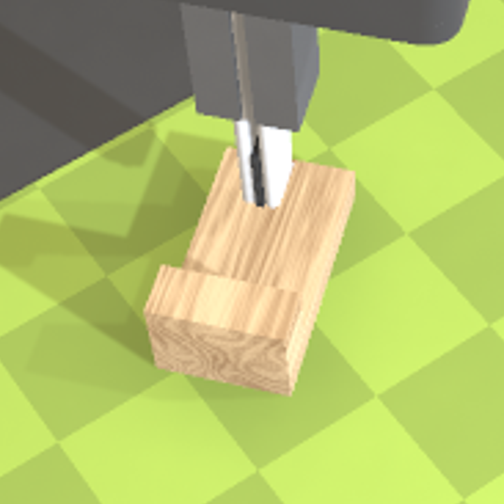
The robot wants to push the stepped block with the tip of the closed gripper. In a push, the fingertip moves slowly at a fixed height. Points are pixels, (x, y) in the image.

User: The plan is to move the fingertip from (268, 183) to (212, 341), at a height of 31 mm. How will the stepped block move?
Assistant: It slides along with almost no turn.
